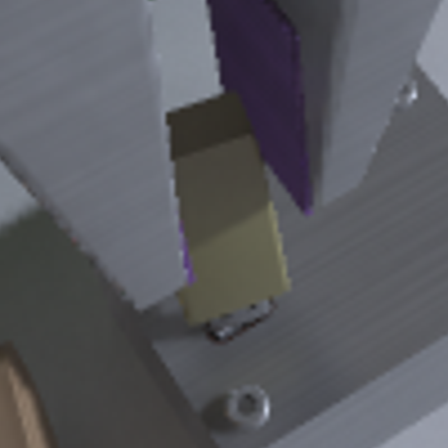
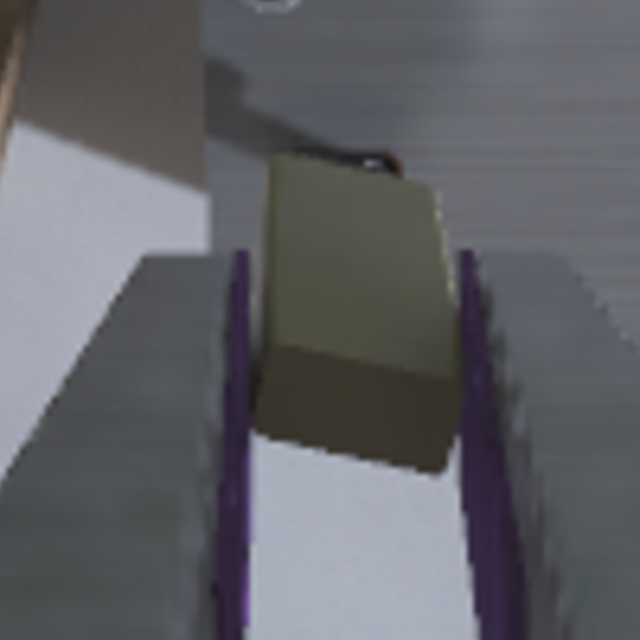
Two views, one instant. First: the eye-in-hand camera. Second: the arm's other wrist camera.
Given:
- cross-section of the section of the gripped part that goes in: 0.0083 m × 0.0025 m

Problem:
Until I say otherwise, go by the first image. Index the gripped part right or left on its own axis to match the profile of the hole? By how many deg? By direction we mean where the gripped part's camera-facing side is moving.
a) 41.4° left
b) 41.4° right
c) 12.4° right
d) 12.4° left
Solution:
c
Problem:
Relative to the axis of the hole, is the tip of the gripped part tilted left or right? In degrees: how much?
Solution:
right, 2.0°
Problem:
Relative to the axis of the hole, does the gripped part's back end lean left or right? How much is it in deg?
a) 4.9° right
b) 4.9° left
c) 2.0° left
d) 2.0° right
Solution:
c
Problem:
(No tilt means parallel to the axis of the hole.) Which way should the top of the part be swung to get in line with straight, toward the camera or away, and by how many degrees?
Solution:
Toward the camera, 5.8°
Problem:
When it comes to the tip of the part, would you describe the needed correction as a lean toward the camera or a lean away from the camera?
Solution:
Away
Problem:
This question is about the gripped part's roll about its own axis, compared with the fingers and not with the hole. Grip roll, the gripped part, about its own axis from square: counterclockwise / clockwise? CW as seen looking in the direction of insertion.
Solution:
clockwise
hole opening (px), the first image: (240, 317)
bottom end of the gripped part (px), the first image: (240, 316)
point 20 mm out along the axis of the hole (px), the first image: (225, 246)
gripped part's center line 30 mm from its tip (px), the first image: (203, 183)
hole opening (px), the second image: (343, 172)
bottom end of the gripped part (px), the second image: (343, 173)
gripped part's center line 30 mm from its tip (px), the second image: (353, 338)
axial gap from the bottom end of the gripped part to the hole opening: 0.3 mm
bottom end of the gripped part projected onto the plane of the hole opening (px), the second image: (343, 172)
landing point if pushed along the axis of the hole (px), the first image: (240, 317)
